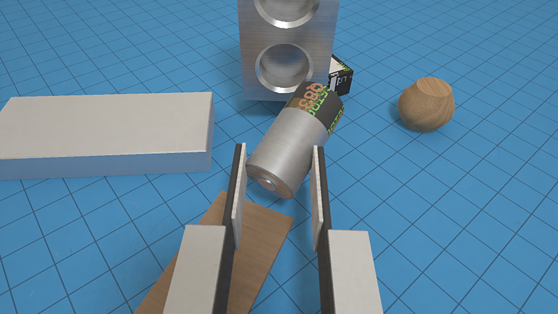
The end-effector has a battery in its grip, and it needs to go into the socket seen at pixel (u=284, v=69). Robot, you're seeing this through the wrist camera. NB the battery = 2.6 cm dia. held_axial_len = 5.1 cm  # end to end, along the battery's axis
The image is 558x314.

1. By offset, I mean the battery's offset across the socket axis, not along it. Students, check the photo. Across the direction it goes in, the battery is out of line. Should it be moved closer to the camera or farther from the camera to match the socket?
Closer
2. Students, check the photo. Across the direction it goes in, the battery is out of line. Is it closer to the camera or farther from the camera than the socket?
Farther
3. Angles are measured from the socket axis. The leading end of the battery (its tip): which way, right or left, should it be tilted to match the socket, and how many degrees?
Left, 30°
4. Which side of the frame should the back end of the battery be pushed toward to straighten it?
Right
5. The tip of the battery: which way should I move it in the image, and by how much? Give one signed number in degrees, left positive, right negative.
30°
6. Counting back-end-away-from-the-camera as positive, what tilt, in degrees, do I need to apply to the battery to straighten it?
-15 degrees
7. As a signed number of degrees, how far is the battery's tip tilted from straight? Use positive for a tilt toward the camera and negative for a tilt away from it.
+15°
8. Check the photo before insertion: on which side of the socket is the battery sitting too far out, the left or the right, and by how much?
The right, 17.7 mm
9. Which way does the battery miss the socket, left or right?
right
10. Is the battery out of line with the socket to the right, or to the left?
right
